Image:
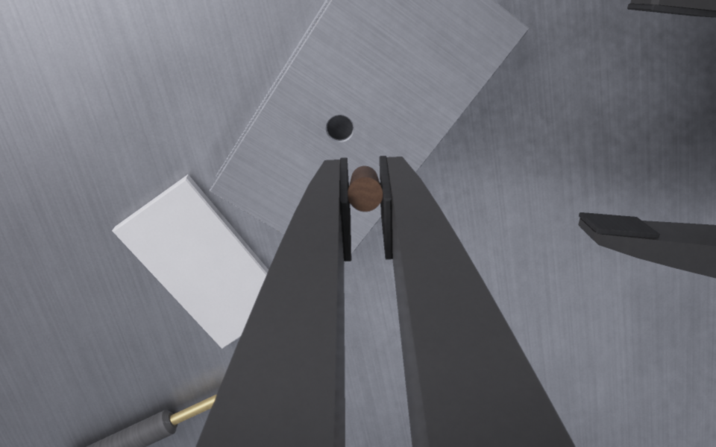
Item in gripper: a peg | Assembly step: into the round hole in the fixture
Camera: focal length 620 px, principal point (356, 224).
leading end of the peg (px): (364, 179)
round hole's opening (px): (339, 128)
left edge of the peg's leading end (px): (351, 179)
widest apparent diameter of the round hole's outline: 26 px
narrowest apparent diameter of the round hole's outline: 25 px
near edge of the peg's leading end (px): (364, 165)
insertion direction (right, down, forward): [-0.01, -0.45, 0.89]
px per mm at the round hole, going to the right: 2.9
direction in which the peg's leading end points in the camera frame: [0.01, -0.16, 0.99]
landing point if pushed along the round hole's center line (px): (361, 118)
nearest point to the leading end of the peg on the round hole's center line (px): (337, 191)

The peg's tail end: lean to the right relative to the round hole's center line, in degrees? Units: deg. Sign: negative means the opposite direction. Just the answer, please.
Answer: -1

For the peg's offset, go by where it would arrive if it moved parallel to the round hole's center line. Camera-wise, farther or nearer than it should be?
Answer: Nearer

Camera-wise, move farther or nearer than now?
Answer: Farther

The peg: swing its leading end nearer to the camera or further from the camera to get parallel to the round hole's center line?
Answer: nearer

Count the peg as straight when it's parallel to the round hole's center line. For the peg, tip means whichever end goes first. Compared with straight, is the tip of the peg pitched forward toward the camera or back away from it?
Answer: The tip is pitched back away from the camera.
